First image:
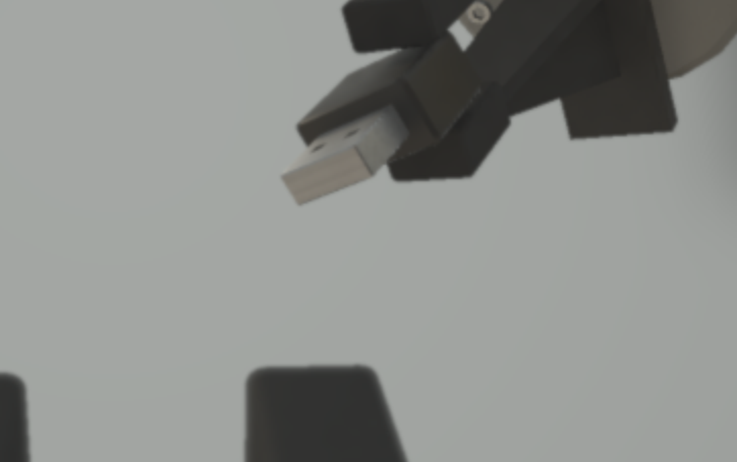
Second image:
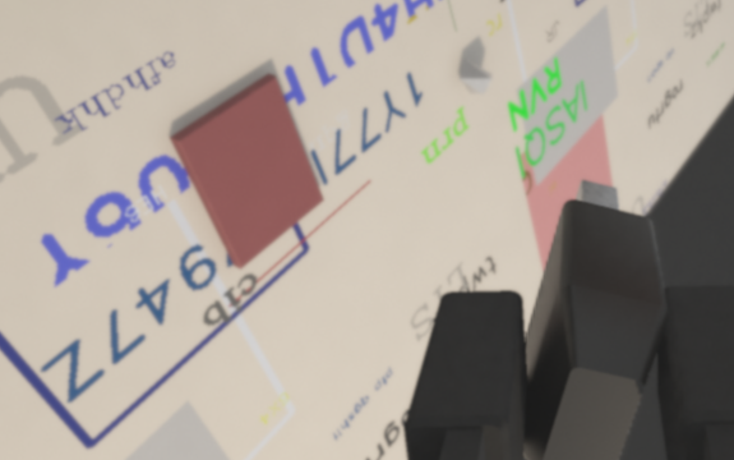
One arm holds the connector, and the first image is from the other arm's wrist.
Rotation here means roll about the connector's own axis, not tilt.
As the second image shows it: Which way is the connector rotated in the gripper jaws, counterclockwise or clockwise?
Clockwise

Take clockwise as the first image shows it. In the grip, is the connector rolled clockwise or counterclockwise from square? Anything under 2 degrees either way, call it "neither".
Counterclockwise
